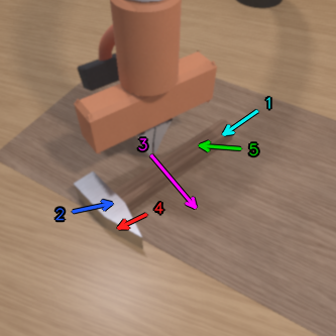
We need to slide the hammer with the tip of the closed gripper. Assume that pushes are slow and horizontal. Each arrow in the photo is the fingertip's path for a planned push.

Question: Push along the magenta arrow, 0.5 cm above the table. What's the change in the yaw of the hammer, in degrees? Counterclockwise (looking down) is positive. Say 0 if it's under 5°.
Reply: -48
